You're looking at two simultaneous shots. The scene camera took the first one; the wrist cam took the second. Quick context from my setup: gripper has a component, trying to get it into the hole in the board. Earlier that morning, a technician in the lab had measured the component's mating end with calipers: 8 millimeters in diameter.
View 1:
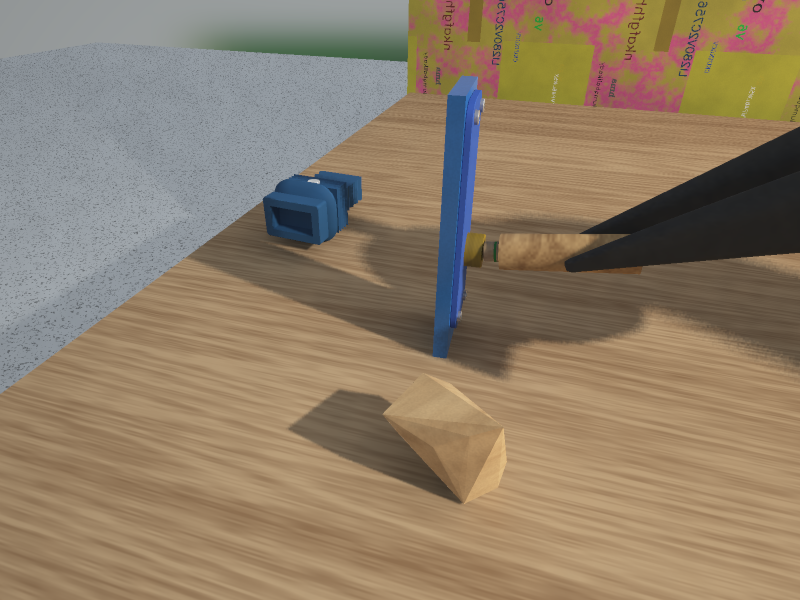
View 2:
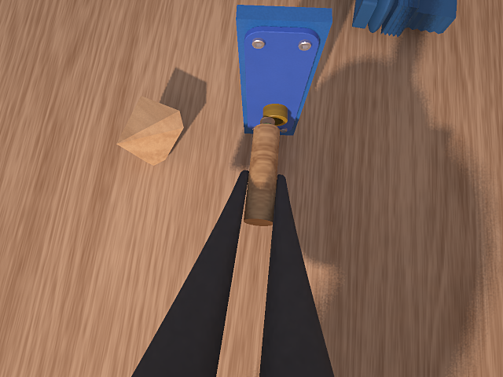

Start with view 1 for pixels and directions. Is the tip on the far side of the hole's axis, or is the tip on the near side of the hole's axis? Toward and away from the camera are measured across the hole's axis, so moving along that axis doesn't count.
Near side
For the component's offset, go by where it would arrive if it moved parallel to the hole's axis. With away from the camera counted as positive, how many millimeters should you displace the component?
4.6 mm
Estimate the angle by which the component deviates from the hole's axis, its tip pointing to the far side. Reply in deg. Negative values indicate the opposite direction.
6
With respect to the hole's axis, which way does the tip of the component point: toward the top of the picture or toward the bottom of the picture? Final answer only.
Down
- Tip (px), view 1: (484, 251)
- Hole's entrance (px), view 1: (483, 251)
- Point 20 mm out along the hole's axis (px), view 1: (534, 256)
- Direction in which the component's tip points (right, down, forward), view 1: [-0.95, -0.04, 0.29]
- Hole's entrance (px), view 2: (274, 121)
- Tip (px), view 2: (267, 120)
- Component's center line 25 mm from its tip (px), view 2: (263, 162)
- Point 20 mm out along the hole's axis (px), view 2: (273, 156)
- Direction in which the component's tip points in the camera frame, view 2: [0.09, -0.94, 0.33]
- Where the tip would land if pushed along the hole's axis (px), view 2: (267, 119)
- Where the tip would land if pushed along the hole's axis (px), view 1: (483, 251)
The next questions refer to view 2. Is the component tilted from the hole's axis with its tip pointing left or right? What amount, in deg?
2° right
